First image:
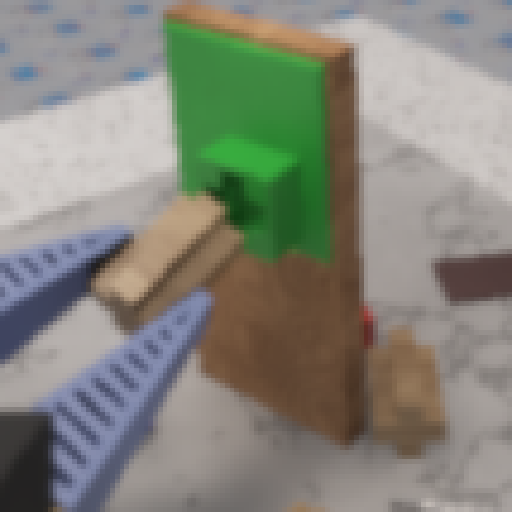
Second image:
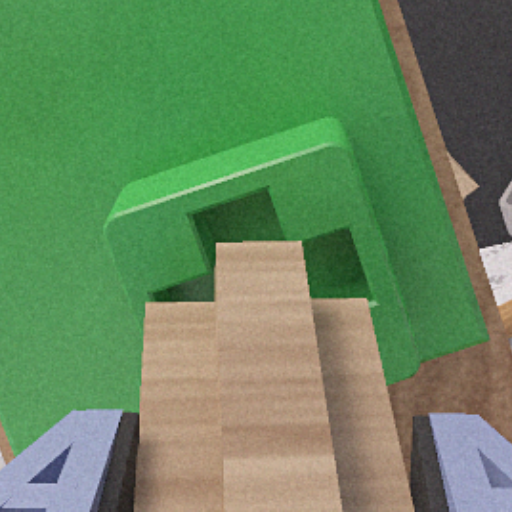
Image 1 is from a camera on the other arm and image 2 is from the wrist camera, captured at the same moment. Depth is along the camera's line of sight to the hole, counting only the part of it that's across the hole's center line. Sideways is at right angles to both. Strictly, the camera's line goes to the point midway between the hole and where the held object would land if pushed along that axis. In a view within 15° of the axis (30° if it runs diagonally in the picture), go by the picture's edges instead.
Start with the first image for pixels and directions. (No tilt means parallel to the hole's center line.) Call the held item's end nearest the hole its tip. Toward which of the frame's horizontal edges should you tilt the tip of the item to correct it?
Toward the bottom edge
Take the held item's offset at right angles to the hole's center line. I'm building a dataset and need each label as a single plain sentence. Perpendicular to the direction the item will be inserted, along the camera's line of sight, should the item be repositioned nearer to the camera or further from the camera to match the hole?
It should be repositioned nearer to the camera.
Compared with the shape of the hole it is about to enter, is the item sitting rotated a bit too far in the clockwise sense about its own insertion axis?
Yes
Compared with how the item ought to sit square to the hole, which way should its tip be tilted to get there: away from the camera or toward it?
Away from the camera
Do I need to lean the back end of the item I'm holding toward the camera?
Yes.
